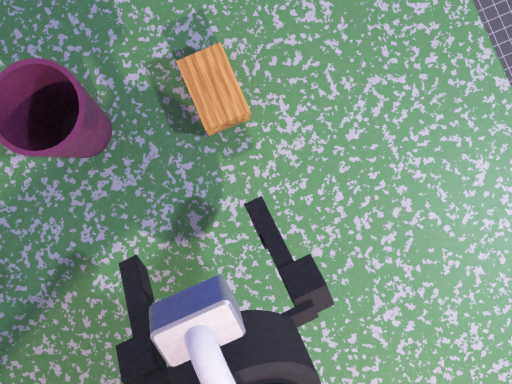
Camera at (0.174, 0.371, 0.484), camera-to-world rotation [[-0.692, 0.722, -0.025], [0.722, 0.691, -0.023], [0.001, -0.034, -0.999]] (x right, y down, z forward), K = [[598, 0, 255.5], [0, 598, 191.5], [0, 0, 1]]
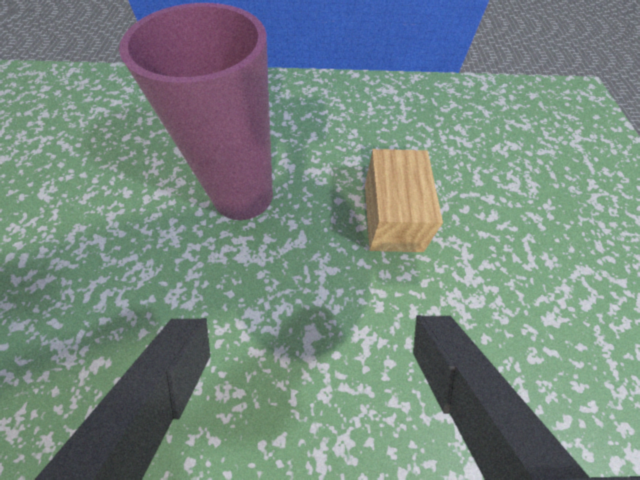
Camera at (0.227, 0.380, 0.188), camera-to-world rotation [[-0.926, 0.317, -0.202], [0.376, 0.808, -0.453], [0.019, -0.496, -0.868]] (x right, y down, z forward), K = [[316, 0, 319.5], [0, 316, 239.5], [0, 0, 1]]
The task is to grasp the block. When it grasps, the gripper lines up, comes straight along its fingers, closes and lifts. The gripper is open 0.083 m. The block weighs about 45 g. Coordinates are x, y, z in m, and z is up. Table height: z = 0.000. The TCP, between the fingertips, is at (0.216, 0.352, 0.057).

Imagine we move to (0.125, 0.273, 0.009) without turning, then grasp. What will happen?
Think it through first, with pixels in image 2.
Open fingertips: (333, 197) and (450, 196)
Their height above the table: 0.009 m
Way in: clear.
The fingers overlap it by 0.047 m from their tips.
Width at the pads: 0.036 m
Once gripped, the pads press on it head-on.
Weight: about 45 g
Center of mass: (398, 201)
The pads can hold that.
Answer: It's held firmly, and lifts cleanly.

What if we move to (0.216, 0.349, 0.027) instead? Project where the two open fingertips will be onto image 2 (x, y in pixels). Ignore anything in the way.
(225, 345) and (394, 343)

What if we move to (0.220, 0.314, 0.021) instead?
(206, 290) and (356, 289)

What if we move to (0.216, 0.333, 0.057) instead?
(199, 295) and (391, 293)

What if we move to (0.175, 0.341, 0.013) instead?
(300, 309) and (445, 307)

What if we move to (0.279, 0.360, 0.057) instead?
(34, 427) and (272, 422)

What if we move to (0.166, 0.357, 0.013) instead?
(326, 329) and (475, 327)
